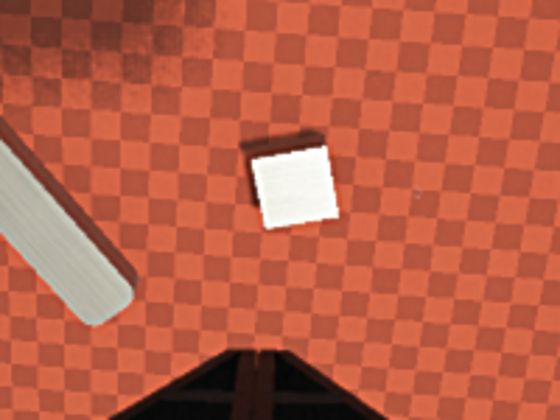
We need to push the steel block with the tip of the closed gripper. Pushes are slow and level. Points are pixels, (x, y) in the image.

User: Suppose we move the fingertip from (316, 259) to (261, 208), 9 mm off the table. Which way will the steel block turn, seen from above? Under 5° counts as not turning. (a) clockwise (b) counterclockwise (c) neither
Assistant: a
